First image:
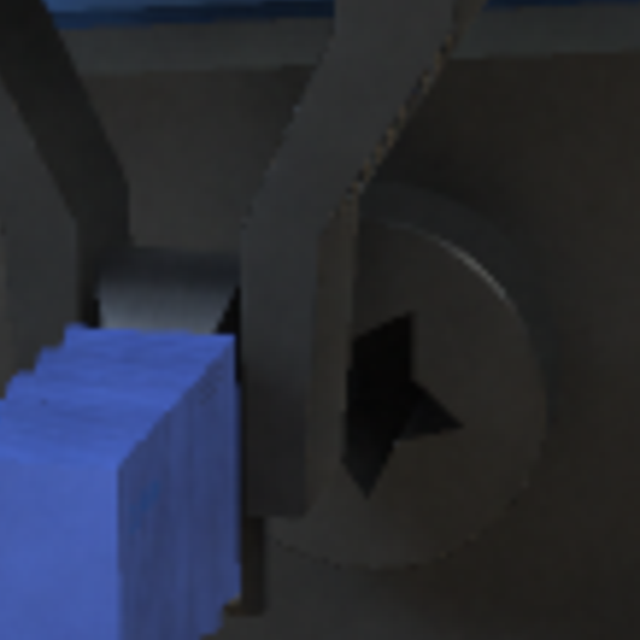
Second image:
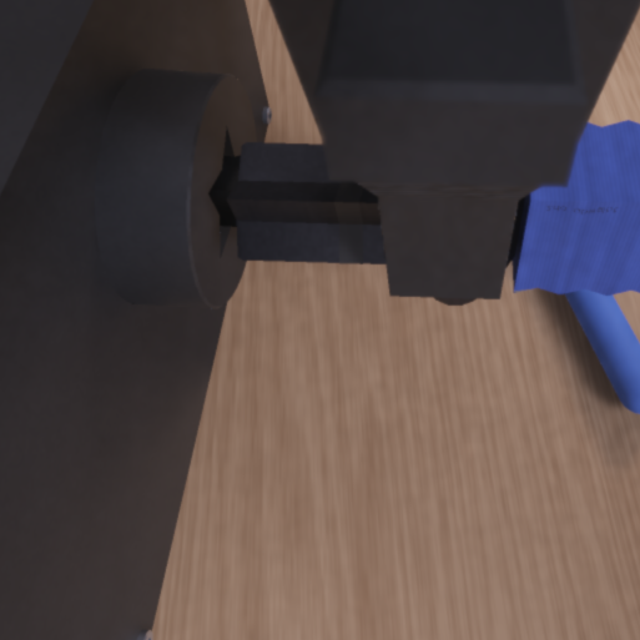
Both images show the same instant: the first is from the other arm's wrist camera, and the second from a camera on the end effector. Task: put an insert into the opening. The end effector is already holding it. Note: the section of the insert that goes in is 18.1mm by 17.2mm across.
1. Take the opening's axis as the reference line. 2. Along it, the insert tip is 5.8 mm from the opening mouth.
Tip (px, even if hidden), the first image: [267, 334]
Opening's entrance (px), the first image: [357, 396]
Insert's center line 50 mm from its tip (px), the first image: [131, 488]
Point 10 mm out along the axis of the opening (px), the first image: [337, 429]
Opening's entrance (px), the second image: [229, 191]
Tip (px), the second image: [245, 201]
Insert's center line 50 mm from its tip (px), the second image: [564, 210]
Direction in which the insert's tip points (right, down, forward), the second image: [-1.00, -0.03, 0.01]
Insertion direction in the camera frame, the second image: [-1.00, -0.06, -0.03]
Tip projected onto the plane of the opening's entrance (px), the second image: [207, 199]
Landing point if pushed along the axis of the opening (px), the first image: [280, 316]

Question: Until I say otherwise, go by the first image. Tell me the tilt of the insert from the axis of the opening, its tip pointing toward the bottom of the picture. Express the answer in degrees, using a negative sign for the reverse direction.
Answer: +3

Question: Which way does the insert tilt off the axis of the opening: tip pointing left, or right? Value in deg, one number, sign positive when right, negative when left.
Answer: 0

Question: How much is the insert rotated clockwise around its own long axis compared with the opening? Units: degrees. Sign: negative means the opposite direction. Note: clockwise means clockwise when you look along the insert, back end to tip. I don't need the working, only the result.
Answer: +4

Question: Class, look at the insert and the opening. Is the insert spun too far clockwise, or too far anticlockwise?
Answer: clockwise

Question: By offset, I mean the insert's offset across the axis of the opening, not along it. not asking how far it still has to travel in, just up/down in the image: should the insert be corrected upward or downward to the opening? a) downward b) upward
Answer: a

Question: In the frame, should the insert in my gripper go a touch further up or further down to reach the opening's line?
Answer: down
